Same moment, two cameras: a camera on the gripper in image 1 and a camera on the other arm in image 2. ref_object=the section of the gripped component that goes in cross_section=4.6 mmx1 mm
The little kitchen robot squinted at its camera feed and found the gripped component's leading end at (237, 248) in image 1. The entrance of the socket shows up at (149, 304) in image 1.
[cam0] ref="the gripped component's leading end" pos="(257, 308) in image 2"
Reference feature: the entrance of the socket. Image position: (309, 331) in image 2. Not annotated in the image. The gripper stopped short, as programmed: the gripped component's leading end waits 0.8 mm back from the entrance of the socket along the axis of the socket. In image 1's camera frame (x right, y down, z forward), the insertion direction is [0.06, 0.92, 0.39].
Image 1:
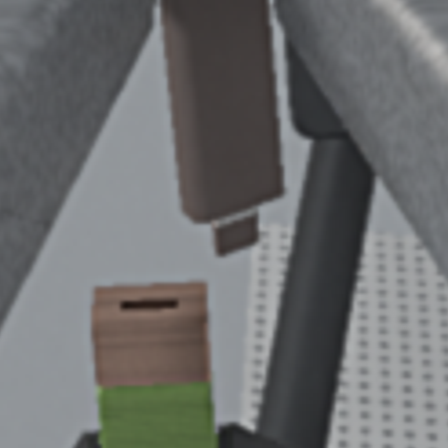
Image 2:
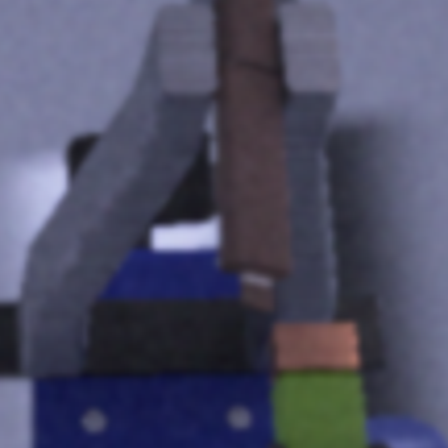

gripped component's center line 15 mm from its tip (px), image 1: (224, 106)
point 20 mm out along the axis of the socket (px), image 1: (134, 106)
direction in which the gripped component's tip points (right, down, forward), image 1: [0.10, 0.91, 0.39]
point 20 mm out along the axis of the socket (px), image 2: (296, 197)
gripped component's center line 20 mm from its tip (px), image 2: (251, 169)
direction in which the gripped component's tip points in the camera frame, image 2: [-0.01, 0.94, -0.33]
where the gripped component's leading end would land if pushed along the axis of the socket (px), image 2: (258, 314)
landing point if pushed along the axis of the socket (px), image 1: (238, 255)
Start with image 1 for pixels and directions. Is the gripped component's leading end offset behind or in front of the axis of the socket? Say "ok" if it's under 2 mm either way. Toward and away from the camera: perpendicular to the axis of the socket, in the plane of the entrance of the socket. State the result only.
behind
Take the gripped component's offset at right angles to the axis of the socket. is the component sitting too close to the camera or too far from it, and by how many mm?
too far from the camera, 7.2 mm
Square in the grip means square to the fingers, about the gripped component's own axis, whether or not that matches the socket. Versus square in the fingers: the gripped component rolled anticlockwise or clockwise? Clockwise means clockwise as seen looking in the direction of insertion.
anticlockwise
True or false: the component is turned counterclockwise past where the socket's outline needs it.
True
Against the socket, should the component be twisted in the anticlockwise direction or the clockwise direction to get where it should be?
clockwise
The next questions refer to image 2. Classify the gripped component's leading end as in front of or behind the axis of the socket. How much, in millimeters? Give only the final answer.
9.0 mm in front
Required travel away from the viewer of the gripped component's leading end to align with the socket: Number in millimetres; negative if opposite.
9.0
